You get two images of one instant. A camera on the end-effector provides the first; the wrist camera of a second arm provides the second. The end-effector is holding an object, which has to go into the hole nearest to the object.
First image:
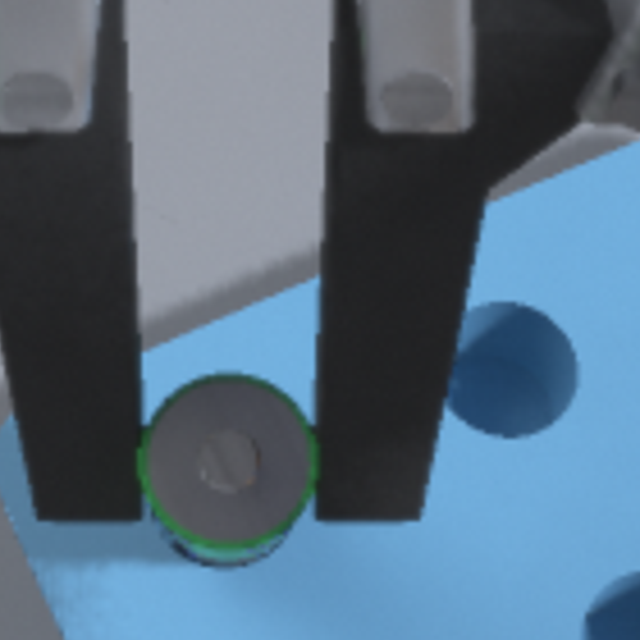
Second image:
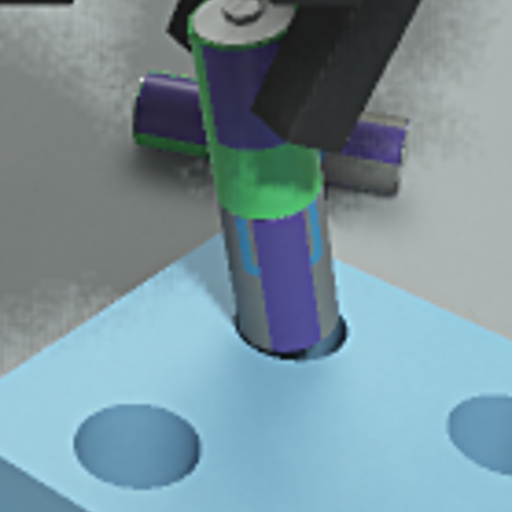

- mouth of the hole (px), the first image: [224, 495]
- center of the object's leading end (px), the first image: [226, 497]
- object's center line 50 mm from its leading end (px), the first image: [228, 461]
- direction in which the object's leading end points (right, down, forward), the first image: [0.00, 0.06, 1.00]
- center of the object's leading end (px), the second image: [288, 317]
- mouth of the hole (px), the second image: [291, 325]
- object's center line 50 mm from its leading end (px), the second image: [243, 15]
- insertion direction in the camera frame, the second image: [-0.07, 0.91, 0.41]
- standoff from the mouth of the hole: 2 mm
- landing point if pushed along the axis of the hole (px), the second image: [287, 327]
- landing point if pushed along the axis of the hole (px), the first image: [226, 502]
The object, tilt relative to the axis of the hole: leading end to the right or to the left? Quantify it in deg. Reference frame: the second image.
right, 11°
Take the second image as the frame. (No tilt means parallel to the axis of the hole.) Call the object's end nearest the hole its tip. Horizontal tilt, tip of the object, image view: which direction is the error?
Right
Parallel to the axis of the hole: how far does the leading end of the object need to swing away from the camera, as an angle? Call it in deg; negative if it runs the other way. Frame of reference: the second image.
-8
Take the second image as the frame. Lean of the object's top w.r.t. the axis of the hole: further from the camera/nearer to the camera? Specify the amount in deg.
nearer, 8°
